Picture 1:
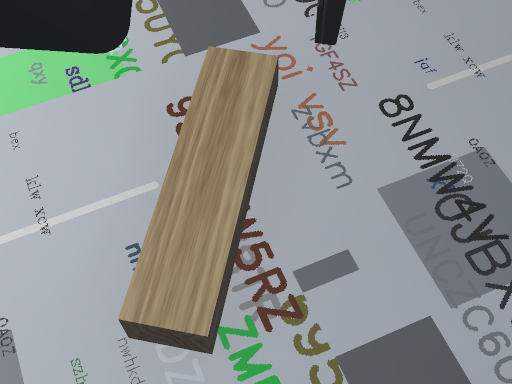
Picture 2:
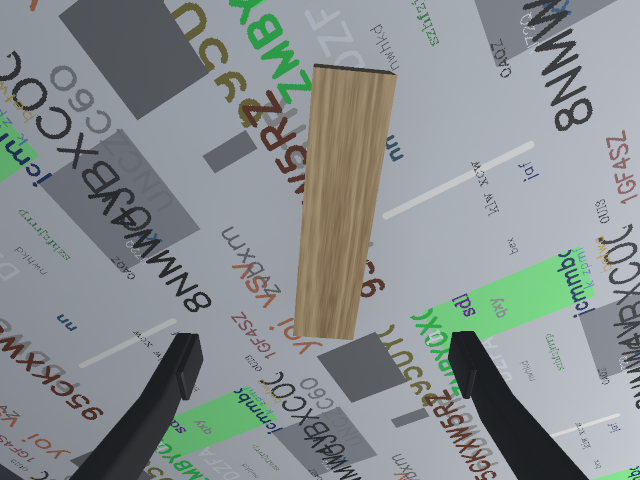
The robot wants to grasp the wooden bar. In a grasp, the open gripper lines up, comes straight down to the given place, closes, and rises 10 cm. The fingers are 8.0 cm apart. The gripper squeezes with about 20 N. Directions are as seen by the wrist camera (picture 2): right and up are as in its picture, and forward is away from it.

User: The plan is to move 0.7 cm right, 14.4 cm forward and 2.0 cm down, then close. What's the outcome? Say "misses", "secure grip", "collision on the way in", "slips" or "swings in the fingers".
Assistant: secure grip

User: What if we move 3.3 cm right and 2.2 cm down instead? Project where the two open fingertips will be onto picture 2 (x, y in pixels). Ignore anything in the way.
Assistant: (303, 412) and (552, 411)

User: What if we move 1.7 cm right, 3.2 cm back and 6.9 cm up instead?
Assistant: (230, 99) and (561, 95)
